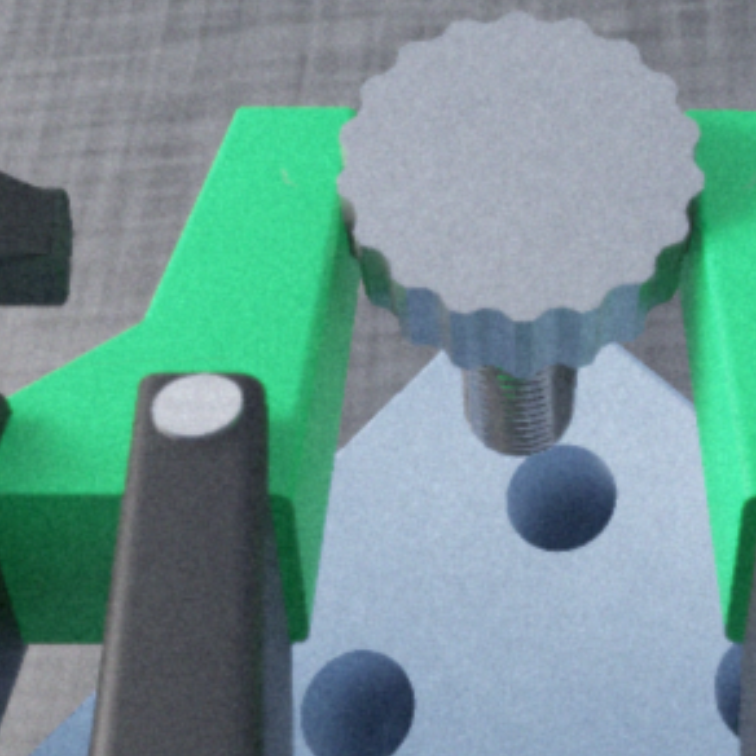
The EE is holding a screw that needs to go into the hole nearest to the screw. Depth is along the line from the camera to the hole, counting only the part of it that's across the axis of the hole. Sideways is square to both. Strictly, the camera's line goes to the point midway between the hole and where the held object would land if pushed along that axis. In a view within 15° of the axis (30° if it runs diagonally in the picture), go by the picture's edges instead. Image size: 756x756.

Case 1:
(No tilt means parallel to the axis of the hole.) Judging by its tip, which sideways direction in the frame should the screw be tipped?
Right
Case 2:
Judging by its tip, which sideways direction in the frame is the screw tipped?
Left
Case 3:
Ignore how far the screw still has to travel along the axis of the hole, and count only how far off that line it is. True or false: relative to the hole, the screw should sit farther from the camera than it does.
False
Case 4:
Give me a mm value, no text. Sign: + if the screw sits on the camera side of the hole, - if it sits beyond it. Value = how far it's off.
-1.6
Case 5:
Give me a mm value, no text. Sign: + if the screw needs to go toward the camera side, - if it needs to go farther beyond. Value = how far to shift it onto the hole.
1.6
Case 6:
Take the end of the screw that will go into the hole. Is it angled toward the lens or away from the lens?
Away from the lens
